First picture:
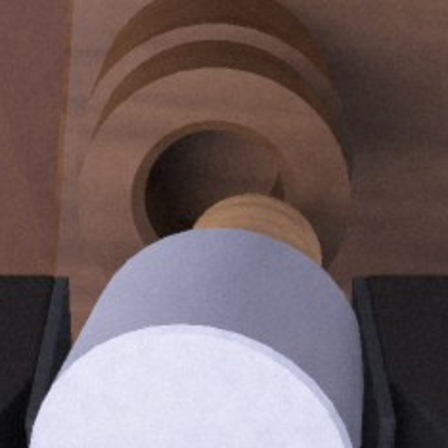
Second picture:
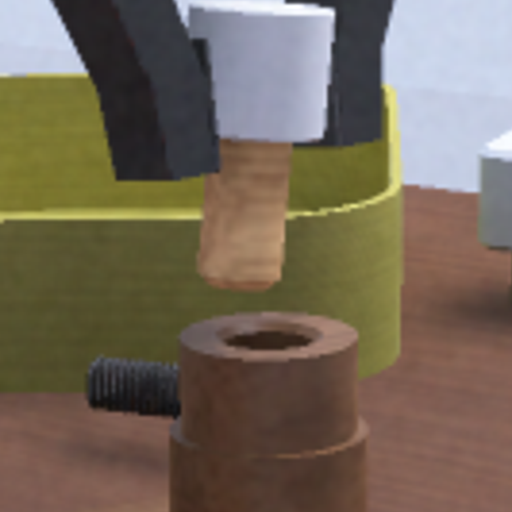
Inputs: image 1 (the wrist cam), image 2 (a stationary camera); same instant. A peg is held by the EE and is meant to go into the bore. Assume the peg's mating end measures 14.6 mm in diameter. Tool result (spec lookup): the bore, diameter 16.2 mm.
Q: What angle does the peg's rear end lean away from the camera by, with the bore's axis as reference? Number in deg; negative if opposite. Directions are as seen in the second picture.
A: 6
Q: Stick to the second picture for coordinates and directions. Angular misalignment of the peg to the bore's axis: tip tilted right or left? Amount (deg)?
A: left, 5°
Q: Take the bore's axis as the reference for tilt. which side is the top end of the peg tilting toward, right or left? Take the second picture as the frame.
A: right
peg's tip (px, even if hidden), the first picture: (255, 252)
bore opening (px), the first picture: (214, 201)
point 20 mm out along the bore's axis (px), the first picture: (214, 260)
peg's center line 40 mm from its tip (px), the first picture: (205, 426)
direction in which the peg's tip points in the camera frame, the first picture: [0.13, -0.26, 0.96]
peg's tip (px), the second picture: (238, 285)
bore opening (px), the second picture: (268, 335)
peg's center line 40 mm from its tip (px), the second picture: (257, 57)
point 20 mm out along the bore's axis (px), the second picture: (268, 225)
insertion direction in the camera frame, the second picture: [0.05, 0.95, 0.32]
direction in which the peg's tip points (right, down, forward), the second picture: [-0.05, 0.97, 0.23]
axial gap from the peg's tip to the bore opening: 0.9 cm
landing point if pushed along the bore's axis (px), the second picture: (238, 336)
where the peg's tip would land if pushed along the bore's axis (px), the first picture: (253, 225)
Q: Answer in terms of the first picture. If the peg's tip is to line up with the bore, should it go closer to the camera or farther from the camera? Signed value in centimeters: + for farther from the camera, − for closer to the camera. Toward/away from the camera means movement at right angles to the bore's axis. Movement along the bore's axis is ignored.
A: -0.3
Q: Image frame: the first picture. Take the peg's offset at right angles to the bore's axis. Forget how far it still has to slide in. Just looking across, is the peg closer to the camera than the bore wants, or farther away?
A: farther away
